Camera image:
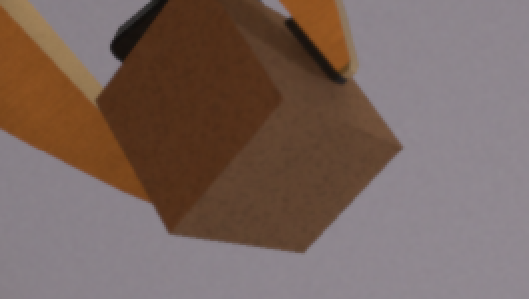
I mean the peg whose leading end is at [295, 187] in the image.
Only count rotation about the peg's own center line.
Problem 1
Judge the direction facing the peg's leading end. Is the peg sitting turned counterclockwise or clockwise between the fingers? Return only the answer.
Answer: Counterclockwise
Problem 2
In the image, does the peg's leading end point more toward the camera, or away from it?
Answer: Toward
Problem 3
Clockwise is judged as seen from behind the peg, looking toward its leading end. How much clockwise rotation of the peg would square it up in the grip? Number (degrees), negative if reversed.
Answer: -12
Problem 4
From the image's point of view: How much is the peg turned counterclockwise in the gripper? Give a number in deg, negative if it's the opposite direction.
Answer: 12
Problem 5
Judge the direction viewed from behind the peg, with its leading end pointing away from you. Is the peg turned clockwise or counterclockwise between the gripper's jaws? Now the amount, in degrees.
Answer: Clockwise, 12°
